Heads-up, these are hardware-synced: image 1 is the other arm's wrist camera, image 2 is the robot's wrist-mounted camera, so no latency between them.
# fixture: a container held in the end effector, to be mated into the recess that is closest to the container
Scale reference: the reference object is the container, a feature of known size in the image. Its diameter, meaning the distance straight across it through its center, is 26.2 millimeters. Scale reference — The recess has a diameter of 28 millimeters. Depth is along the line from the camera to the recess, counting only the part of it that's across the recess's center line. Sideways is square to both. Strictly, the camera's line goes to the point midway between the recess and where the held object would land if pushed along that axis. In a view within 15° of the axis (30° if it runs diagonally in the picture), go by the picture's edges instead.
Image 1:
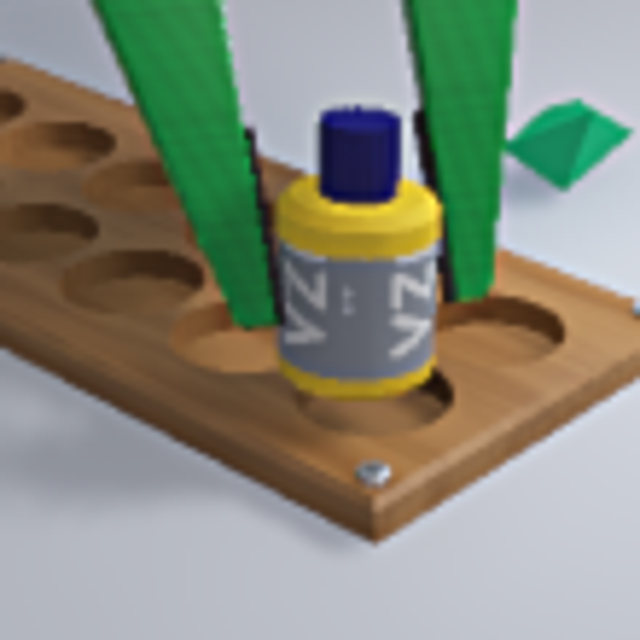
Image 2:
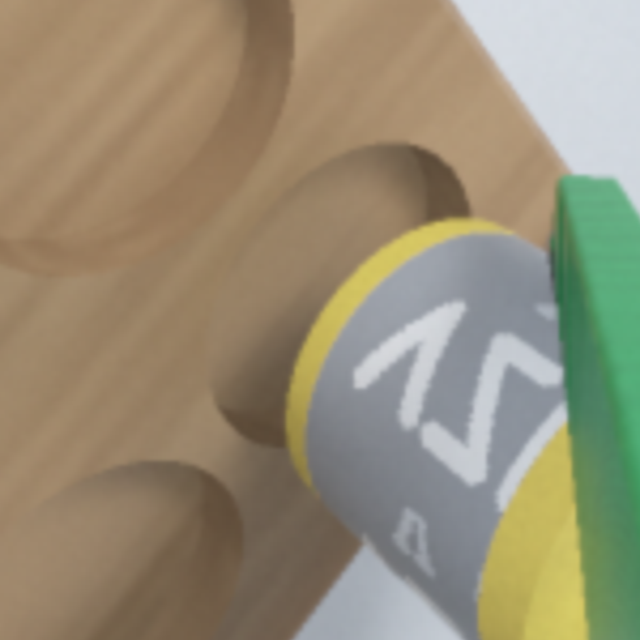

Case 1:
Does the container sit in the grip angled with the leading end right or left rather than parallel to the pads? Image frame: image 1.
left

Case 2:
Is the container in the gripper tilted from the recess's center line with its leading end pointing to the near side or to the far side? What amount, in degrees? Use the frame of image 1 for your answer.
near side, 5°

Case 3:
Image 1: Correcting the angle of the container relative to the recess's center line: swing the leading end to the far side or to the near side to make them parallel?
far side

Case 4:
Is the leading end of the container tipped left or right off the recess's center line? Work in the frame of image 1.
left

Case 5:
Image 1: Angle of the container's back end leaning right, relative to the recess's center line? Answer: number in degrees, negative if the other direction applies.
2

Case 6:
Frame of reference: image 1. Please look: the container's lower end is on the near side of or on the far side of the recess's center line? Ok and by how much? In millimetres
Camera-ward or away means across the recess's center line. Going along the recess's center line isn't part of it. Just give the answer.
near side, 2.6 mm

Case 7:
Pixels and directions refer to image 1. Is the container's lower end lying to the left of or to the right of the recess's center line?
left

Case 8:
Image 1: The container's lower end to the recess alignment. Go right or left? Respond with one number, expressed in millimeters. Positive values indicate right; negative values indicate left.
3.3
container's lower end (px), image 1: (354, 373)
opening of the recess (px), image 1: (374, 393)
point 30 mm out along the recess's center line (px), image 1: (372, 233)
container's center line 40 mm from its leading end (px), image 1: (359, 141)
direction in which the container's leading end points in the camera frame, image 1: [-0.05, 0.84, 0.54]
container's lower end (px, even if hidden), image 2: (410, 356)
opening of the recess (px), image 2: (349, 298)
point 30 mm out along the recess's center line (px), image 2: (619, 492)
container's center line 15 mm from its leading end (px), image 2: (528, 448)
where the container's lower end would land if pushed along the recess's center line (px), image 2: (368, 325)
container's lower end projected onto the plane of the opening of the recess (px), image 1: (355, 401)

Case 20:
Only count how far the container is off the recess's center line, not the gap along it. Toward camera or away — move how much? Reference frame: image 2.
4.1 mm toward the camera.
